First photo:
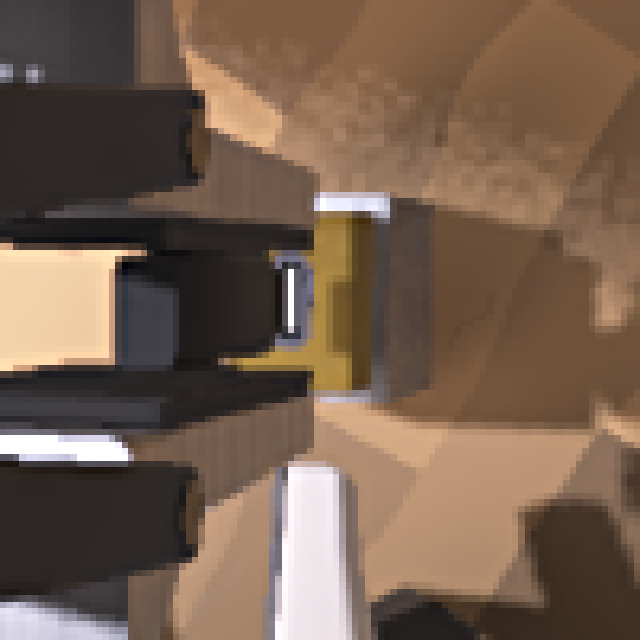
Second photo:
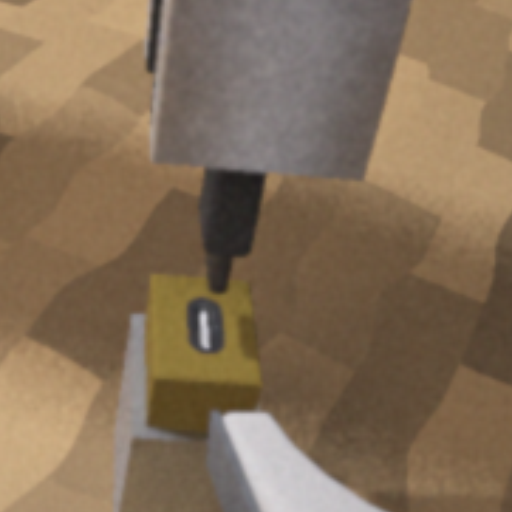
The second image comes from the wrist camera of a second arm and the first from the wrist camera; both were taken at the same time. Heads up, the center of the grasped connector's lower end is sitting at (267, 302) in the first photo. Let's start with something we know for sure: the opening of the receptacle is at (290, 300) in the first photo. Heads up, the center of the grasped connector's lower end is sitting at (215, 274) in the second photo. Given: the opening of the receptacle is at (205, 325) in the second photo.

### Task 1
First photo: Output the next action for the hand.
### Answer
It's lined up and straight, so slide it straight in.
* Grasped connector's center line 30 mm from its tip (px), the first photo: (176, 309)
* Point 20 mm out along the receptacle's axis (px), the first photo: (238, 305)
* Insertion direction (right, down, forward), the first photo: [0.31, 0.00, 0.95]
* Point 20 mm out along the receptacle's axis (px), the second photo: (229, 205)
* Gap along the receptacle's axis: 9.0 mm
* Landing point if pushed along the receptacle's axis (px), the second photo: (205, 325)
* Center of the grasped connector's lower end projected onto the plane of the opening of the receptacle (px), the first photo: (290, 300)

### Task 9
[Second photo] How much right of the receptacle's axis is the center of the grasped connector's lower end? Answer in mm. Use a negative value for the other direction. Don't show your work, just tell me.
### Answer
0.0

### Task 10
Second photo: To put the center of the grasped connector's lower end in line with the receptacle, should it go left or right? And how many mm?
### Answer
0.0 mm
